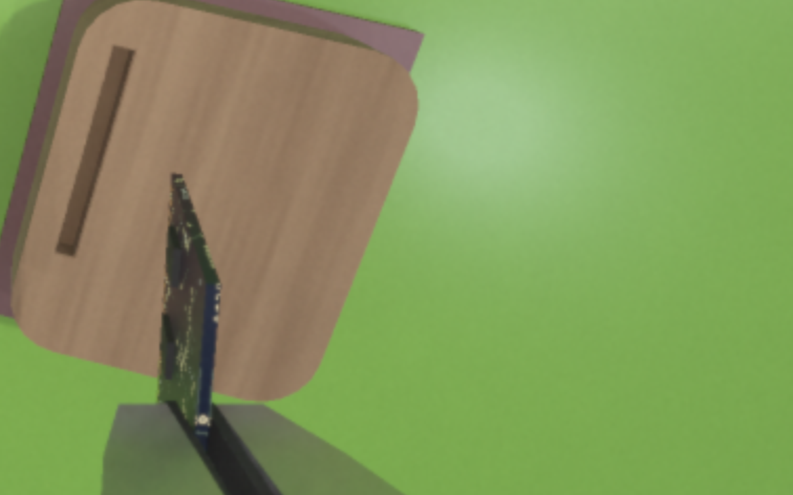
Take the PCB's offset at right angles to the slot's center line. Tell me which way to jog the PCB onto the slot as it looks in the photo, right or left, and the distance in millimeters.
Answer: Left, 6 millimeters
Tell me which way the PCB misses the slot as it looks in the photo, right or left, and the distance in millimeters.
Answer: Right, 6 millimeters
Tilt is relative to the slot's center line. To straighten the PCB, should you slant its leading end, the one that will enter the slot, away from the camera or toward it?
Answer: toward
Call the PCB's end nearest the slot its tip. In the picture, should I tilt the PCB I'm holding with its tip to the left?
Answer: Yes
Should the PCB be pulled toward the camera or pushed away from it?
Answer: pulled
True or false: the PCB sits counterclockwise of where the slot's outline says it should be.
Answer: True.
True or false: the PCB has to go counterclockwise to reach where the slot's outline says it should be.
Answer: False.
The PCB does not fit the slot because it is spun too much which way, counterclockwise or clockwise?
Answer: counterclockwise
